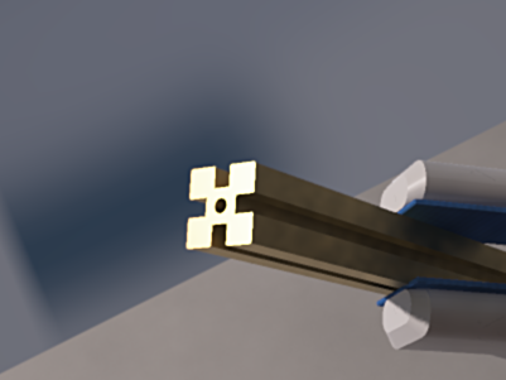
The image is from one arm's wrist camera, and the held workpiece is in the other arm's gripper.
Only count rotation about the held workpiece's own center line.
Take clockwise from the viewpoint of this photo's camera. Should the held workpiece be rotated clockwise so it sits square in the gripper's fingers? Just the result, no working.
no

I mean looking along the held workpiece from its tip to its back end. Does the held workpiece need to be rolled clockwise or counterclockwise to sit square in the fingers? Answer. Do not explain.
counterclockwise

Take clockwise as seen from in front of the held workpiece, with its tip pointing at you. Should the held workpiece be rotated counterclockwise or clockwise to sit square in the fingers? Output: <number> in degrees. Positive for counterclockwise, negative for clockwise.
6

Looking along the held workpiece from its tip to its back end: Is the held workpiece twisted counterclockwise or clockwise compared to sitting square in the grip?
clockwise
